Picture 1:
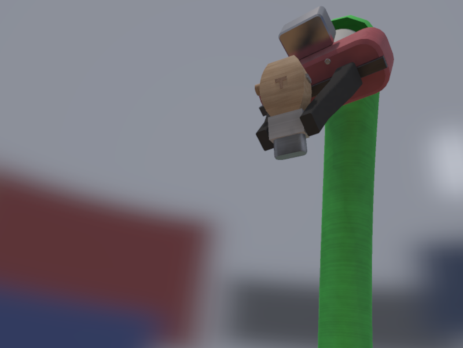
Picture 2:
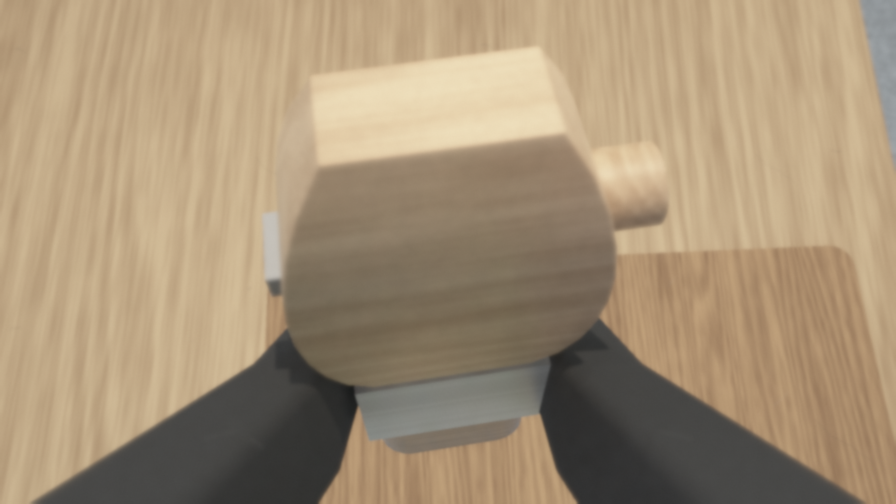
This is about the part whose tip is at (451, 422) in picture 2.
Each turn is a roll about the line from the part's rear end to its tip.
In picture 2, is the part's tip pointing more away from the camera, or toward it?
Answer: away
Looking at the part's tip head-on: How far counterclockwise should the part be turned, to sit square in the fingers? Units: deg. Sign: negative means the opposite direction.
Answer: 9
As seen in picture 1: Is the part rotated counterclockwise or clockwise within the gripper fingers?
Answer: clockwise
